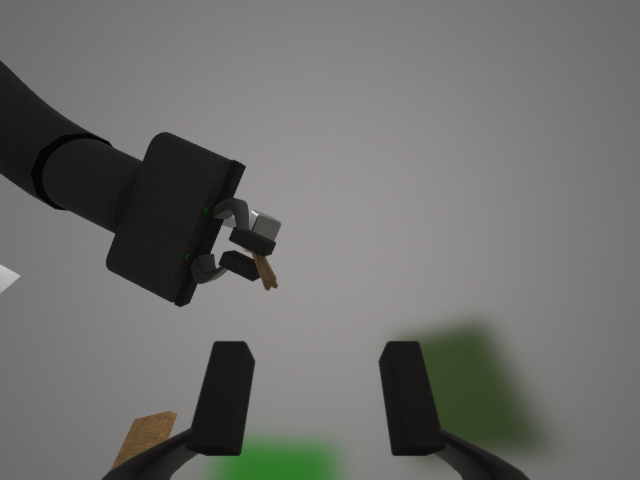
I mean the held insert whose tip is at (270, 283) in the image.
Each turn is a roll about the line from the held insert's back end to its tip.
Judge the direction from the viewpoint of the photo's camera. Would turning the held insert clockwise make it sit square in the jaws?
no
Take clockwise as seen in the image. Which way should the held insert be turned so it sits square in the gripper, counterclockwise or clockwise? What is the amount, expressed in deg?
counterclockwise, 10°
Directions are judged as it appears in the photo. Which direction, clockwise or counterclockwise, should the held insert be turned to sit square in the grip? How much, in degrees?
counterclockwise, 10°
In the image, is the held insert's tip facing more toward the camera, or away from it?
toward
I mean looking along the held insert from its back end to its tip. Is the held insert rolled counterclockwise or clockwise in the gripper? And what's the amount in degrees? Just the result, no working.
counterclockwise, 10°
